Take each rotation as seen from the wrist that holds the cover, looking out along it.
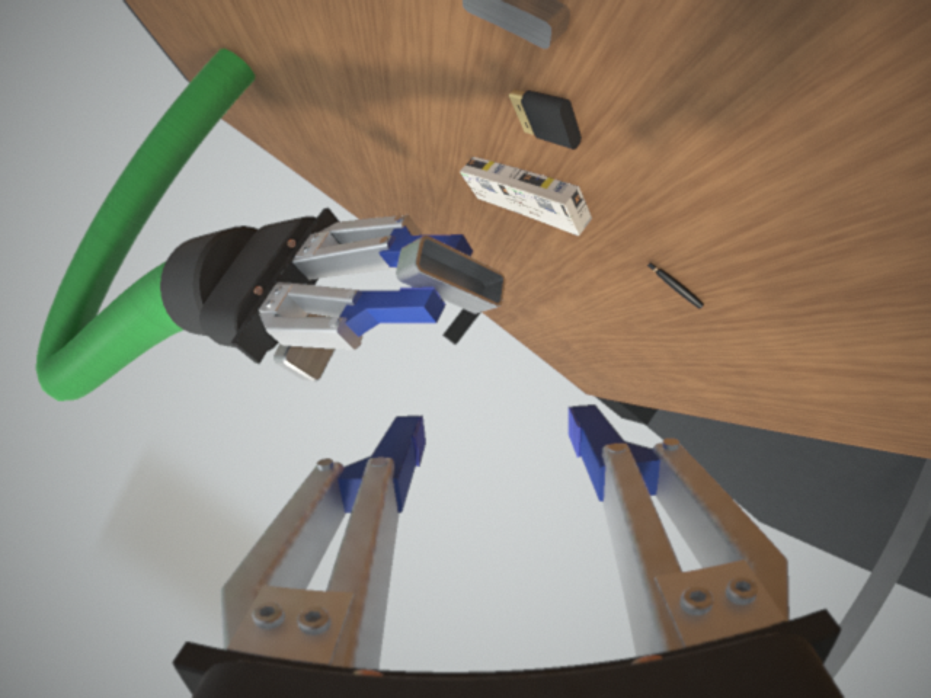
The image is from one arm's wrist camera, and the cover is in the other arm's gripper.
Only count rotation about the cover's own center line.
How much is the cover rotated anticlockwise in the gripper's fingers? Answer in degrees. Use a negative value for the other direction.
-17
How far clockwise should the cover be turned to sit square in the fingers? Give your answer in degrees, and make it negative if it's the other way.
-17
